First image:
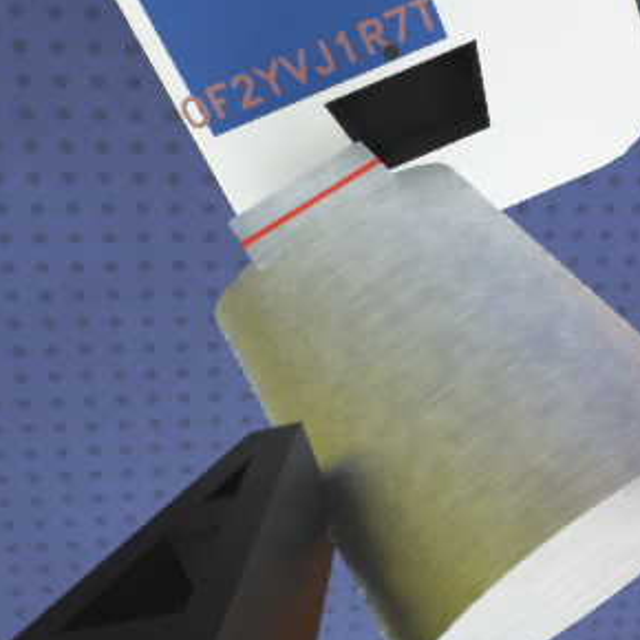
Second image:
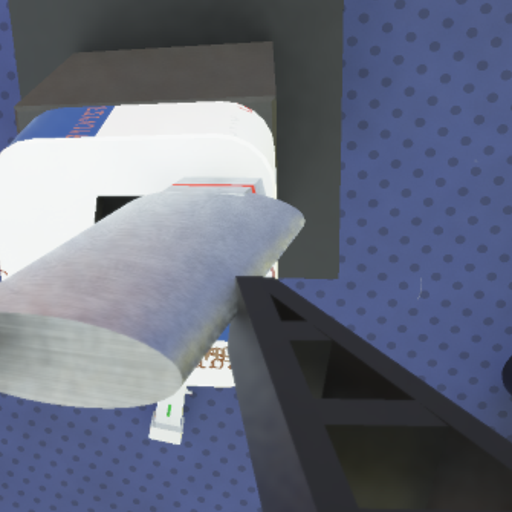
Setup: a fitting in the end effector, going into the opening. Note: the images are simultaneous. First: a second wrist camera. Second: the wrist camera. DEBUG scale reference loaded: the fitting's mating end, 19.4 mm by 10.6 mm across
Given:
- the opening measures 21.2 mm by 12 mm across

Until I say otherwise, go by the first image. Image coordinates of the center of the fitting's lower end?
(311, 209)

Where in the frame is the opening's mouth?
(417, 112)

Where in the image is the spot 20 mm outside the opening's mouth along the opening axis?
(439, 171)

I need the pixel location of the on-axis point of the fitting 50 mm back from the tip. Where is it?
(482, 425)

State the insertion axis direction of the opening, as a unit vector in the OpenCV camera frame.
[-0.20, -0.44, 0.87]

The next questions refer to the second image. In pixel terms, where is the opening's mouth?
(138, 222)

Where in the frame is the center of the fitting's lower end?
(225, 203)

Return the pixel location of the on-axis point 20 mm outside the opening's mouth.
(122, 268)

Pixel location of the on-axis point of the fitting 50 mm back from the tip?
(113, 296)

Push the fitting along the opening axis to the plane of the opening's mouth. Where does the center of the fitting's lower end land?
(225, 196)

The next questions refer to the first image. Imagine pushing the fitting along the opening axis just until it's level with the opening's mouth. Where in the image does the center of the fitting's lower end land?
(310, 199)

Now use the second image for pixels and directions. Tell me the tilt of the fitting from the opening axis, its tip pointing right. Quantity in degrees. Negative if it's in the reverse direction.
16

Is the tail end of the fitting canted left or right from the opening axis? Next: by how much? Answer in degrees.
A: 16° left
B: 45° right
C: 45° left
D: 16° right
A

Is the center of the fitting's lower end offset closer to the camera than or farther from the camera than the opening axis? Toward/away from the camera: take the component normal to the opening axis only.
Closer

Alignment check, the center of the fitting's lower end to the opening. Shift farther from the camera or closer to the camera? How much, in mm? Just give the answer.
Farther, 10.0 mm

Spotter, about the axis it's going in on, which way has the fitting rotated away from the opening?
Counterclockwise

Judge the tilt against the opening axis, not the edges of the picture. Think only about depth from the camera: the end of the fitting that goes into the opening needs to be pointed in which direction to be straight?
Toward the camera

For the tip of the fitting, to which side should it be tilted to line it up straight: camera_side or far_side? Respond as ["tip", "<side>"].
["tip", "camera_side"]

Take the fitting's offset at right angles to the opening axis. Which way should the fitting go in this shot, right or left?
It should go left.

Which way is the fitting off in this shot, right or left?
It's off to the right.

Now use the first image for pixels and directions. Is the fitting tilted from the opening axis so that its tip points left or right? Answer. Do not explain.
Left

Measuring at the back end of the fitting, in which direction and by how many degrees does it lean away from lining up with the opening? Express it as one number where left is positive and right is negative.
-16°
